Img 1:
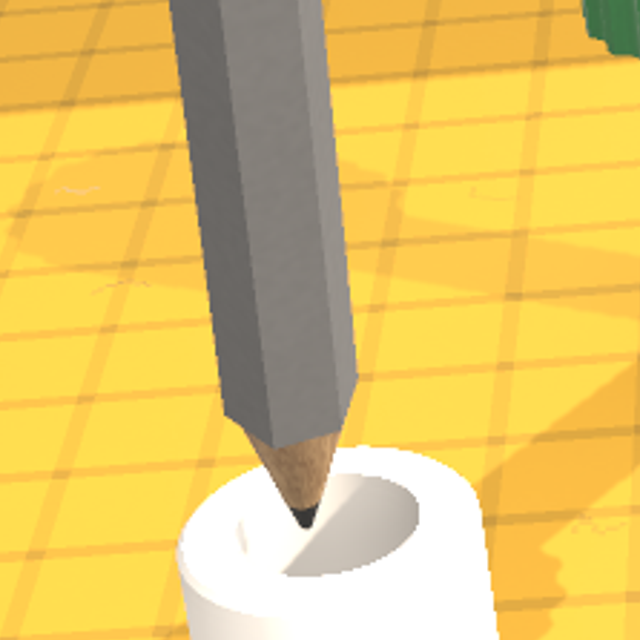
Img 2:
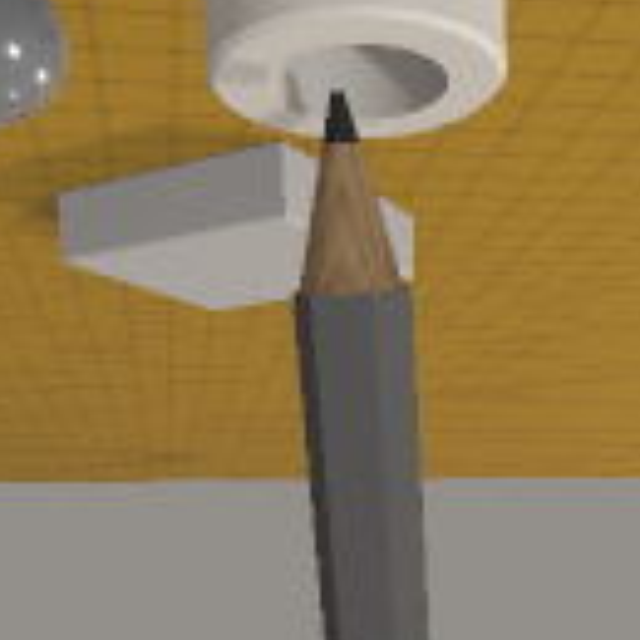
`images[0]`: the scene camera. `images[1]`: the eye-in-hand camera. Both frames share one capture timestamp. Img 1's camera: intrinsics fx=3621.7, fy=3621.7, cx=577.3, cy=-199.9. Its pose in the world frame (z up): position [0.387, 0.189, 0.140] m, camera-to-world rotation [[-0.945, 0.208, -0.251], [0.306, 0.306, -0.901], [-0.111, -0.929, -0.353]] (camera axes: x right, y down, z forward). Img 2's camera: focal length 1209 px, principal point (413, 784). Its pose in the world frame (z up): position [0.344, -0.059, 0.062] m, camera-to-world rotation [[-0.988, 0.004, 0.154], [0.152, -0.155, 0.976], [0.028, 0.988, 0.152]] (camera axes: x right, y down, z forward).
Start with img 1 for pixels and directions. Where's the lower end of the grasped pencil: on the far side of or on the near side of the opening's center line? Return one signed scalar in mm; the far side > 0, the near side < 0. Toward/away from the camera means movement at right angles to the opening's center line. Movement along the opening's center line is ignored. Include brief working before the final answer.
Img 1: leading end at (306, 524), opening at (327, 524)
Img 2: leading end at (337, 91), opening at (357, 85)
Let g be the gap along the axis, d the offset away from img 1's camera, and s the offset to the right in img 1
s ≈ -1.2 mm
In img 1 it looks 0.2 mm out along the axis: 0.85 g + 0.52 d = 0.2
In img 2 it looks 0.3 mm out along the axis: 0.93 g - 0.36 d - 0.01 s = 0.3
Solving: g = 0.3 mm, d = -0.1 mm
=> -0.1
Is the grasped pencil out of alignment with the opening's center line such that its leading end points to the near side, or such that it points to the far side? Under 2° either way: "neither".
Far side
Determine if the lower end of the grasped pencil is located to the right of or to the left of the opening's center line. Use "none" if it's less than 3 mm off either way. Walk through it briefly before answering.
Leading end at (306, 524), opening at (327, 524)
Gap along the axis ≈ 0.3 mm
Pushed straight in, it lands at (306, 528)
Its miss has a component of 20.9 px left
Scale that way ≈ 17.99 px/mm
Offset = 20.9 / 17.99 = 1.2 mm
=> none
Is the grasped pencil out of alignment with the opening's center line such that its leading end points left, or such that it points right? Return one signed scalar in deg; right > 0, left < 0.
-2
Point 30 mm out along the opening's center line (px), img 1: (250, 38)
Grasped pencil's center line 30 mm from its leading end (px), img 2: (372, 591)
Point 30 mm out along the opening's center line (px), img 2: (374, 612)
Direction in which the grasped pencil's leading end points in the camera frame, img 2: [-0.05, -0.89, -0.46]
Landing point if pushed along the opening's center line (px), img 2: (337, 86)
